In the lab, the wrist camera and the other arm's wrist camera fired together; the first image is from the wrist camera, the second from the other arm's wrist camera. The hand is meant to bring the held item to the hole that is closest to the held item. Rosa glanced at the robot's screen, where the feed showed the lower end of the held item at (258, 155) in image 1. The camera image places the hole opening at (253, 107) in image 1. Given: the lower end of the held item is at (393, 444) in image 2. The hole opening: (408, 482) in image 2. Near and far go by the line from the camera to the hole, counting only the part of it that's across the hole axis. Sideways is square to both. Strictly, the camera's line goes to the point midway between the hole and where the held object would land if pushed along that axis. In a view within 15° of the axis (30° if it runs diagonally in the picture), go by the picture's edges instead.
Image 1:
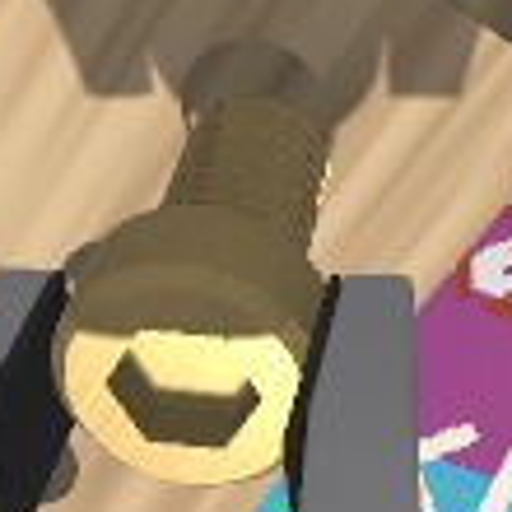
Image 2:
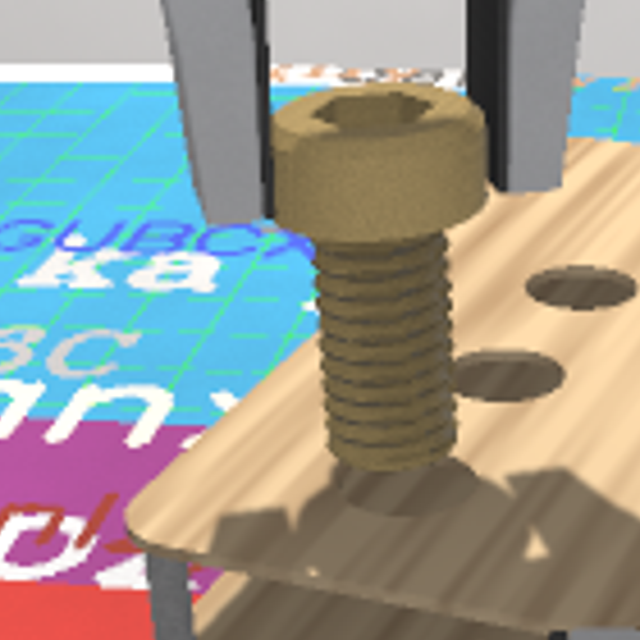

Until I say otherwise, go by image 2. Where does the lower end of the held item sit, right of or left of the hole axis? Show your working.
Tip at (393, 444), hole at (408, 482)
Gap along the axis ≈ 3.0 mm
Pushed straight in, it lands at (393, 466)
Its miss has a component of 13.7 px left
Scale that way ≈ 8.44 px/mm
Offset = 13.7 / 8.44 = 1.6 mm
Answer: Left
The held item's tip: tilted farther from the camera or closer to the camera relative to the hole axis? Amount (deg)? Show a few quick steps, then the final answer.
If it were straight, the held item would be seen about 63° from end-on
It's seen about 64° from end-on
Its tail end leans 64 - 63 = 1° farther from the camera, so its tip points closer to the camera
Answer: 1 degree closer
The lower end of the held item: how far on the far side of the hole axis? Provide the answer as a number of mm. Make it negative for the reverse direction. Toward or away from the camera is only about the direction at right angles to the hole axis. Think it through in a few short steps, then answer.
Image 2: tip at (393, 444), hole at (408, 482)
Image 1: tip at (258, 155), hole at (253, 107)
Let g be the gap along the axis, d the offset away from image 2's camera, and s the offset to the right in image 2
s ≈ -1.6 mm
In image 2 it looks 4.6 mm out along the axis: 0.88 g + 0.48 d = 4.6
In image 1 it looks 4.6 mm out along the axis: 0.49 g + 0.85 d + 0.22 s = 4.6
Solving: g = 3.0 mm, d = 4.1 mm
Answer: 4.1
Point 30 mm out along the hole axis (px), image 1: (191, 252)
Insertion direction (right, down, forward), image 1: [-0.01, -0.52, 0.85]
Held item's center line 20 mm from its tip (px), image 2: (382, 287)
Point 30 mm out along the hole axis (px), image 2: (400, 244)
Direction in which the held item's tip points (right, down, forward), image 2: [0.00, 0.86, 0.51]
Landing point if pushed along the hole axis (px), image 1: (263, 143)
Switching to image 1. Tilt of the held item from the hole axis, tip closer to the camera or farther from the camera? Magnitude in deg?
1 degree closer
